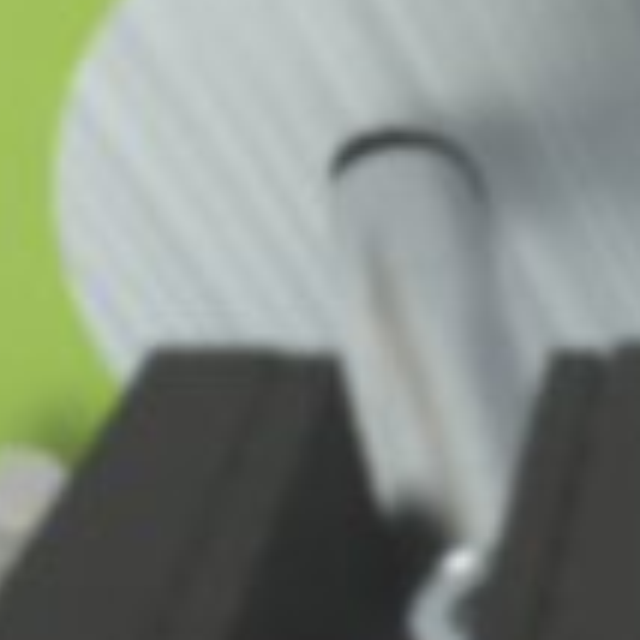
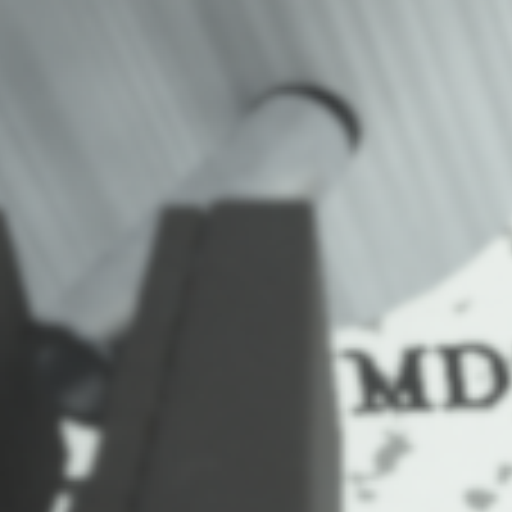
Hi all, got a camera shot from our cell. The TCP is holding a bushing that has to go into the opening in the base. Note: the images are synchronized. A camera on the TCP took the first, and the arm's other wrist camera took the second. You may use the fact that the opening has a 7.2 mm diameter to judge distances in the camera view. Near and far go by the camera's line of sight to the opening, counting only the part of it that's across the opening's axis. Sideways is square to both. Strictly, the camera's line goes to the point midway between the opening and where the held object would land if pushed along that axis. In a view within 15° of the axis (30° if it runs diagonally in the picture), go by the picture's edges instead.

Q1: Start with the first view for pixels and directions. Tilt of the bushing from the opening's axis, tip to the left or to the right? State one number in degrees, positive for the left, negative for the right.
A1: 21
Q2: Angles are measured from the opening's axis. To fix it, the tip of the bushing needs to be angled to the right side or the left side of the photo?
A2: It needs to be angled to the right side.
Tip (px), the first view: (401, 207)
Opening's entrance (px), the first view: (407, 188)
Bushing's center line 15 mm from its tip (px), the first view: (459, 440)
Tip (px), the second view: (301, 143)
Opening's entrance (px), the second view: (304, 130)
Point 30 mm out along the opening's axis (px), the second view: (230, 497)
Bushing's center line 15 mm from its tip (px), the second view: (169, 279)
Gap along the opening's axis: 1 mm
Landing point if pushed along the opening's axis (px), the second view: (303, 130)
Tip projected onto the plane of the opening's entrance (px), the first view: (408, 188)
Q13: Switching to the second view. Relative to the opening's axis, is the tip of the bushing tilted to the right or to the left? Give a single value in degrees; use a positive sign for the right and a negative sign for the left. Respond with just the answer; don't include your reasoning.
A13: 22
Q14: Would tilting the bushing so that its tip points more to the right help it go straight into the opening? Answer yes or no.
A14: no
